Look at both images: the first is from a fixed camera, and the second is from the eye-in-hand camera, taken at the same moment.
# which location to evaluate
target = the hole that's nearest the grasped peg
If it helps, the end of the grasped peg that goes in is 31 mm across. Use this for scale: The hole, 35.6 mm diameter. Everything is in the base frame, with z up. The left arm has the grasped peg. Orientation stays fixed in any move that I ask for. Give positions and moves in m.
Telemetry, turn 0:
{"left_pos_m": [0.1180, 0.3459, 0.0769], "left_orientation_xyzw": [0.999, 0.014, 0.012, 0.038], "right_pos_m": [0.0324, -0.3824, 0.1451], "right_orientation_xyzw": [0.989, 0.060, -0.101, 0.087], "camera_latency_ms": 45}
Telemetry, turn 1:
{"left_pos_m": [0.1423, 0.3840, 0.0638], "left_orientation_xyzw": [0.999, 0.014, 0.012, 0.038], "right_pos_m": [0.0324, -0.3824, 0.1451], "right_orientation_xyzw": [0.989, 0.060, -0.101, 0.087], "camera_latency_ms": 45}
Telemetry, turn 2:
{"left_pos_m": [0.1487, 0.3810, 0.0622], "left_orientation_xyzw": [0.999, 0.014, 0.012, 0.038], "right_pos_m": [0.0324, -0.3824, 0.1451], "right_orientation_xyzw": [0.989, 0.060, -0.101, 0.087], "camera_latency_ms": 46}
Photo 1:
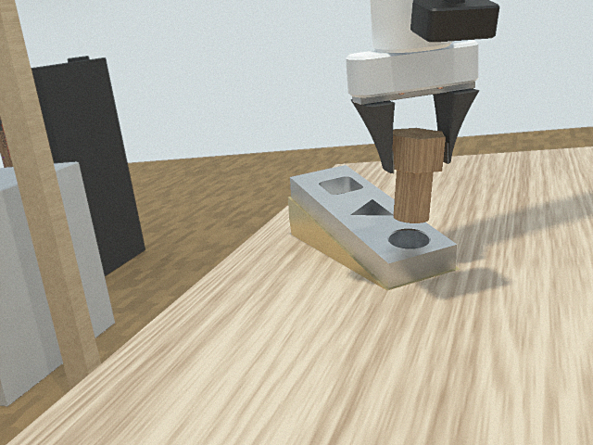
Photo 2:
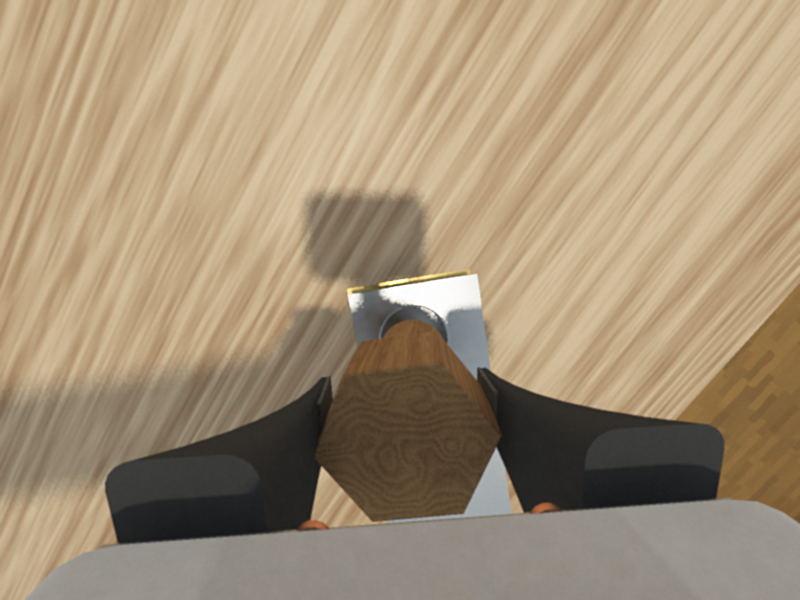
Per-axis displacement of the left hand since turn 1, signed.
[0.0064, -0.0030, -0.0016]
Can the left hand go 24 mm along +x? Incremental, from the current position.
[0.0240, 0.0000, 0.0000]
